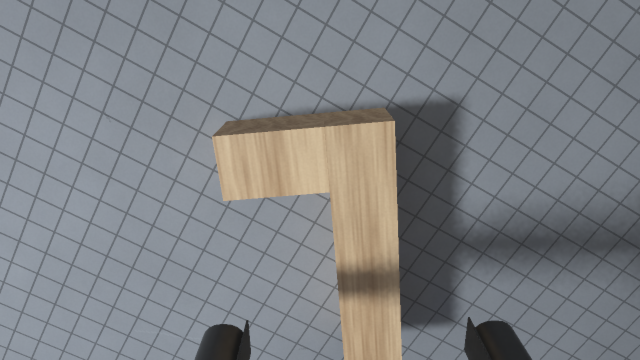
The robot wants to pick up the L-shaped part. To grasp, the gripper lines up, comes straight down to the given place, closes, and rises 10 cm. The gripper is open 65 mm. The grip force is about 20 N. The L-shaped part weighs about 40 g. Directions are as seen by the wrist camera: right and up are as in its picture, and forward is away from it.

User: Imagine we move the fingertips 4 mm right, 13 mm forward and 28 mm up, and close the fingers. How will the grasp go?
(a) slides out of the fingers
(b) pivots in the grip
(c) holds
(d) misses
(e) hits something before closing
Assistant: d

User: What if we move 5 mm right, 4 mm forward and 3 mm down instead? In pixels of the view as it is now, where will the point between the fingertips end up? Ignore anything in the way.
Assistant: (373, 340)

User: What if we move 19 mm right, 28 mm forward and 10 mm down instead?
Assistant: (404, 335)

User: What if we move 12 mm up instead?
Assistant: (358, 296)

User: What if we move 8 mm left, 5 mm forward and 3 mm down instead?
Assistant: (331, 338)

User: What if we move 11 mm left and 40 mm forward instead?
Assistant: (319, 298)

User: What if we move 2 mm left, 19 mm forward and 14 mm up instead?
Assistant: (347, 274)
